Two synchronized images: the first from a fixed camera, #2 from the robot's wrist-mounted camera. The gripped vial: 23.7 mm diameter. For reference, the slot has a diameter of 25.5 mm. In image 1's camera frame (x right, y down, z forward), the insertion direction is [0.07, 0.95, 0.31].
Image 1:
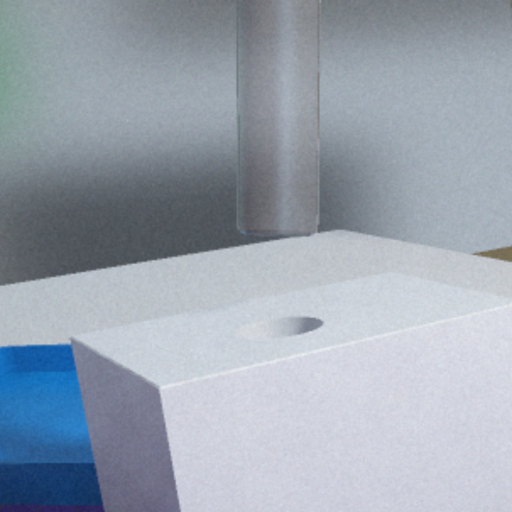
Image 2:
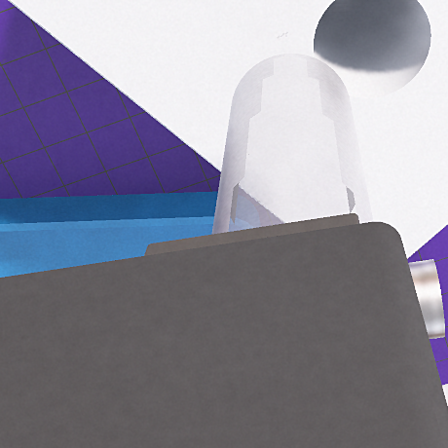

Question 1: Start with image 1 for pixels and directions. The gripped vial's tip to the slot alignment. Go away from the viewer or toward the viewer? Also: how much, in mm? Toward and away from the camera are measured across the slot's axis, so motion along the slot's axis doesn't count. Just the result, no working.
20 mm toward

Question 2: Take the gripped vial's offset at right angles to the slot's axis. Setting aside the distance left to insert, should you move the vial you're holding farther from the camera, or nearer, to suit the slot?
Nearer

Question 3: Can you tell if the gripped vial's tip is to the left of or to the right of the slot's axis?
Right

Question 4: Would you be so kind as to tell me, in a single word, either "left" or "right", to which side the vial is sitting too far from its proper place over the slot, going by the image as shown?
right

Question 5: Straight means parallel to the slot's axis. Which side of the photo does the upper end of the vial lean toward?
The right.

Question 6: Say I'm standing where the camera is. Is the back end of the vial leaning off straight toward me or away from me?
Away

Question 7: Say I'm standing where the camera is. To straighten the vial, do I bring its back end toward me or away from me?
Toward
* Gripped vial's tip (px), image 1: [278, 233]
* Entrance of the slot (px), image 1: [279, 327]
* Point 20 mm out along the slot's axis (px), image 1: [269, 259]
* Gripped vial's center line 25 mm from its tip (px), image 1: [278, 147]
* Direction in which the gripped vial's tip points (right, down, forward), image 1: [-0.05, 0.97, 0.25]
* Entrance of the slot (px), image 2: [372, 42]
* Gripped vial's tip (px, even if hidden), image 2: [290, 111]
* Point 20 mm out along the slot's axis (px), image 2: [387, 78]
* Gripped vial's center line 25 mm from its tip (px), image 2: [291, 155]
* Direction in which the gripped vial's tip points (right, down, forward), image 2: [0.03, -0.47, 0.88]
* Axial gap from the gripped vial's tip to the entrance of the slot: 24 mm
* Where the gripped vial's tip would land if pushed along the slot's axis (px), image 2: [281, 65]
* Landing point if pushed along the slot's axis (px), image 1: [288, 311]

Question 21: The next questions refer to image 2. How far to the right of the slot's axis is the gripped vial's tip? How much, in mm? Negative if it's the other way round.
-20

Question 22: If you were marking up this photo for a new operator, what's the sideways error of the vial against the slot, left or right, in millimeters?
Left, 20 mm
